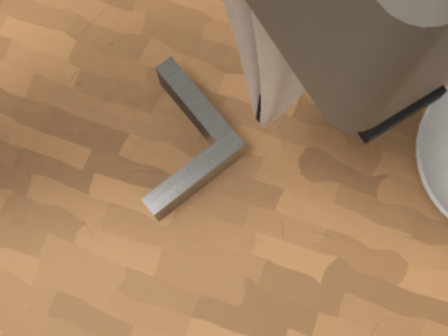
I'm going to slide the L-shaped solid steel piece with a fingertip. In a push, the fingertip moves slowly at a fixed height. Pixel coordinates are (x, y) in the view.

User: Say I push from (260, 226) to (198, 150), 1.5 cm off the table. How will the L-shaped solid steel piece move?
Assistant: It slides along with almost no turn.
